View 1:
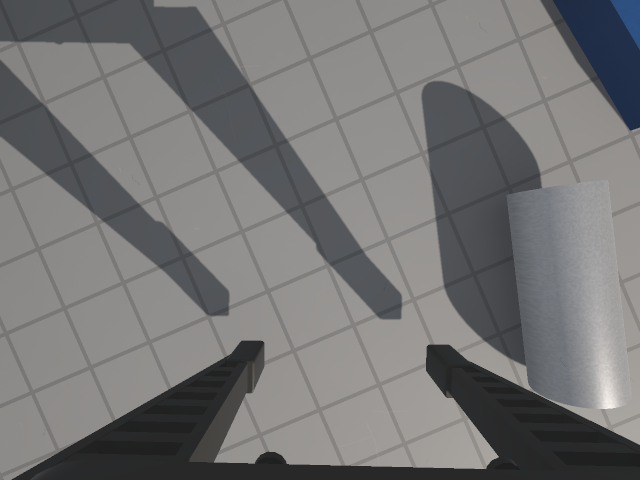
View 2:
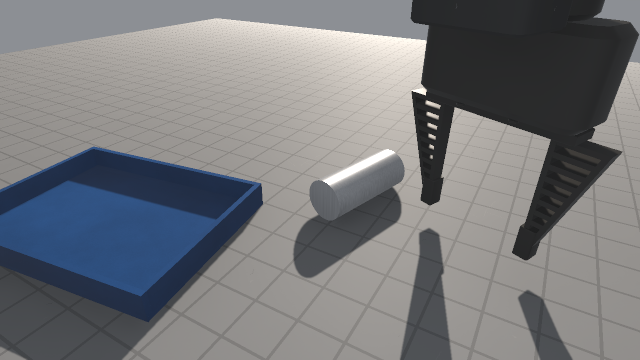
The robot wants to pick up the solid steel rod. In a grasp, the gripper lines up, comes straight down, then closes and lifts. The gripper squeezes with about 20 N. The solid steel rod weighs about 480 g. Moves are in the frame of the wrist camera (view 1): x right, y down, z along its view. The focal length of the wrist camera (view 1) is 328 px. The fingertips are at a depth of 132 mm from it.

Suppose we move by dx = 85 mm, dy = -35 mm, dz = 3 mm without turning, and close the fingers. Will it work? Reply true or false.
true

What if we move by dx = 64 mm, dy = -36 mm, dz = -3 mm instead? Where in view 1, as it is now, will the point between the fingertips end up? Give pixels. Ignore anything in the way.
(509, 266)

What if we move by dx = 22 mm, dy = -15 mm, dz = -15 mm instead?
(410, 329)
